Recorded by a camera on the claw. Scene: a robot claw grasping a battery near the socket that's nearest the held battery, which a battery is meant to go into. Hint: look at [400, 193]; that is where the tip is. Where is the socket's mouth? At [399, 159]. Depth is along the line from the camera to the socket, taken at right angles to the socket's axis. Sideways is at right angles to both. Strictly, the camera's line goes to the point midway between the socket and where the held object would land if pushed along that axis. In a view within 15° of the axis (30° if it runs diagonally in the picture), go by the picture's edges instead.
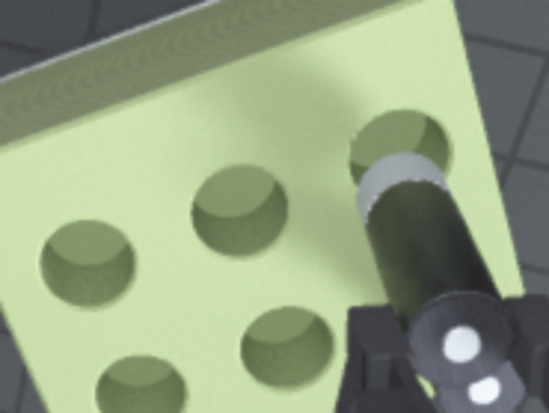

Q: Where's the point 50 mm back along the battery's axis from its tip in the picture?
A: [459, 341]
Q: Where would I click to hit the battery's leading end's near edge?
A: [381, 158]
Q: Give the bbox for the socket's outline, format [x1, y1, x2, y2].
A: [349, 110, 449, 205]
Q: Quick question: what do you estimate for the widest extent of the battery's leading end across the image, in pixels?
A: 91 px
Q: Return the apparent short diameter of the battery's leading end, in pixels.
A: 80 px
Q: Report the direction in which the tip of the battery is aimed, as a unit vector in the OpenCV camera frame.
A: [0.05, -0.50, 0.87]
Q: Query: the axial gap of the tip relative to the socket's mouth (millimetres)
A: 9.5 mm
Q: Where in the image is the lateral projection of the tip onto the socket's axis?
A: [410, 179]
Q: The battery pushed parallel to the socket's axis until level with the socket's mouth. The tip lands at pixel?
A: [390, 173]
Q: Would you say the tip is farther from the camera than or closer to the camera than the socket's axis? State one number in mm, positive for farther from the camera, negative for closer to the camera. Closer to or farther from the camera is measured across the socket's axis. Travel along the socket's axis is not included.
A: 1.4
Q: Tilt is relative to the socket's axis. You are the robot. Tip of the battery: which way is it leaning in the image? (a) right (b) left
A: a
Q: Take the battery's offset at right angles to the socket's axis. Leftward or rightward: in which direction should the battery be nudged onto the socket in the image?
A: Rightward
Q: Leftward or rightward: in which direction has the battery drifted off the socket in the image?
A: Leftward
